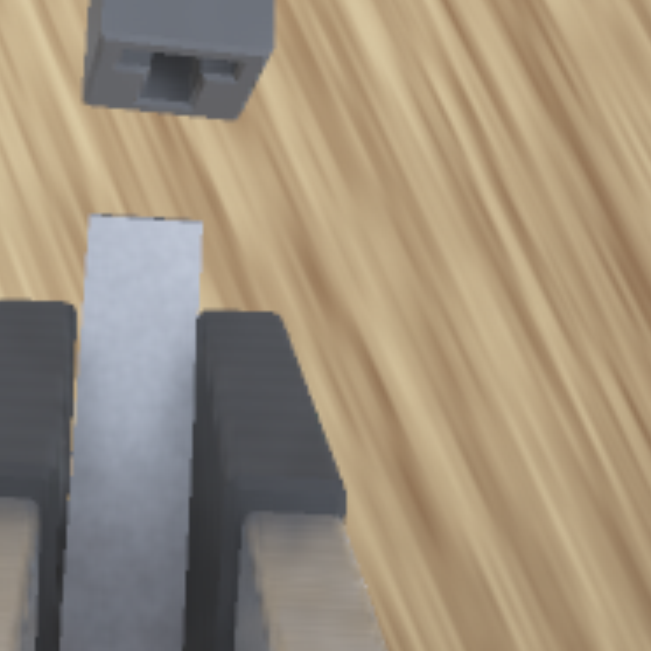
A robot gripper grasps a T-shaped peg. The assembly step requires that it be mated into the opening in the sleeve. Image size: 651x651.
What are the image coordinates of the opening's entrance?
(172, 82)
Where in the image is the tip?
(144, 231)
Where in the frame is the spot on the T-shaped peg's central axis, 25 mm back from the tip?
(121, 621)
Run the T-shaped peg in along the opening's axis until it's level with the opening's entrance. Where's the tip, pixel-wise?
(152, 84)
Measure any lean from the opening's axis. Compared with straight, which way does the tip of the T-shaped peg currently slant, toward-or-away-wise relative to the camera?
Toward the camera
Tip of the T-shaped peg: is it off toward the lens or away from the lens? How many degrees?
Toward the lens, 3°
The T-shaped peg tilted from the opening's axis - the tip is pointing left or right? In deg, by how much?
0°
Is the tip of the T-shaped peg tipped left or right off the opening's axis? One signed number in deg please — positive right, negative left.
0
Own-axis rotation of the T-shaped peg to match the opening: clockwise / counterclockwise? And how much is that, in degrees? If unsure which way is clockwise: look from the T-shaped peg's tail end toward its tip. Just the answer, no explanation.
clockwise, 6°
